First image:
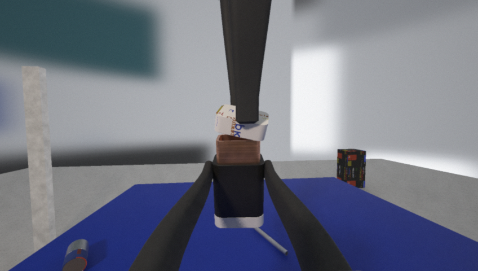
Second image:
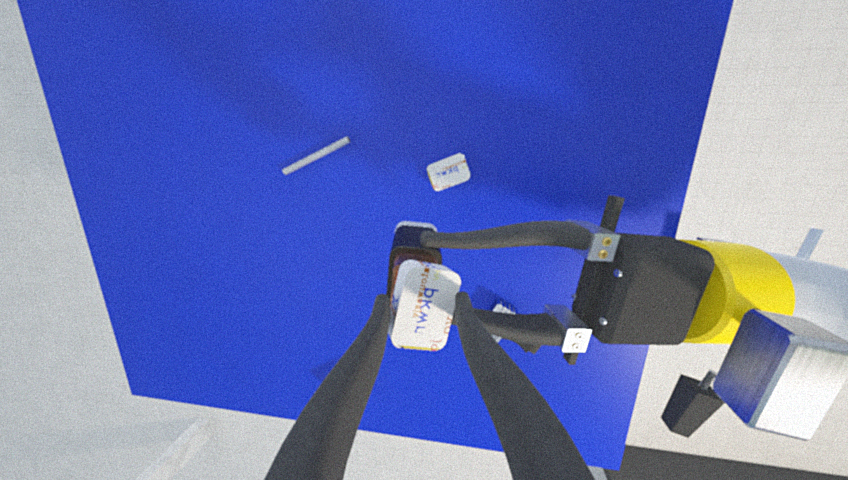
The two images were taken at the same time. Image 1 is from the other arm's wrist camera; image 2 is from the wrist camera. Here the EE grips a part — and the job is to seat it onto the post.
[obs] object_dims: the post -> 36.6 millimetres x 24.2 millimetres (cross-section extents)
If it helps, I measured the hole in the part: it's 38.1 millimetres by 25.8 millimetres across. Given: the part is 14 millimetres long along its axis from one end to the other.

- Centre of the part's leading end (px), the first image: [240, 129]
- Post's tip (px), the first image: [238, 137]
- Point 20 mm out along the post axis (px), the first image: [237, 114]
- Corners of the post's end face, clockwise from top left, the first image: [218, 134], [257, 134], [260, 140], [215, 141]
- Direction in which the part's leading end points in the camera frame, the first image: [-0.15, 0.86, 0.48]
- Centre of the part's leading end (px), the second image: [418, 299]
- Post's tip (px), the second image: [413, 296]
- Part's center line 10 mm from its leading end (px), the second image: [424, 306]
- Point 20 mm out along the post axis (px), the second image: [412, 316]
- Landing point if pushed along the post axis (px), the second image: [418, 293]
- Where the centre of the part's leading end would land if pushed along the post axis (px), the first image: [241, 138]

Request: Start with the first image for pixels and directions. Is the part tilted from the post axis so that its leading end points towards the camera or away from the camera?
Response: Away

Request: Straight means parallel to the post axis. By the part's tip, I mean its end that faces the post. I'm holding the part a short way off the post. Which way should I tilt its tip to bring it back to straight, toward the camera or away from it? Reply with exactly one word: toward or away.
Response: toward

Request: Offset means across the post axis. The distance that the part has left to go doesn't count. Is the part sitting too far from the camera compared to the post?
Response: No

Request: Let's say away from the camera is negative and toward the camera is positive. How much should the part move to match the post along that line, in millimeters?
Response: -2.7 mm

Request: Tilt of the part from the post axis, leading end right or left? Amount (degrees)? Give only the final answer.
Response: Left, 9°

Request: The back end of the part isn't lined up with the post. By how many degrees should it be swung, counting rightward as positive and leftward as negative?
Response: -9°

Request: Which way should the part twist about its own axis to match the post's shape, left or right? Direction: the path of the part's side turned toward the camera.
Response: Right

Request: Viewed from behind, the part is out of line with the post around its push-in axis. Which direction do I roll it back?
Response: Counterclockwise

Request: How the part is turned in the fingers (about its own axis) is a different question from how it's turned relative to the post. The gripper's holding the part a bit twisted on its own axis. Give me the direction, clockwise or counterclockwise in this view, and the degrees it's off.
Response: Clockwise, 15°
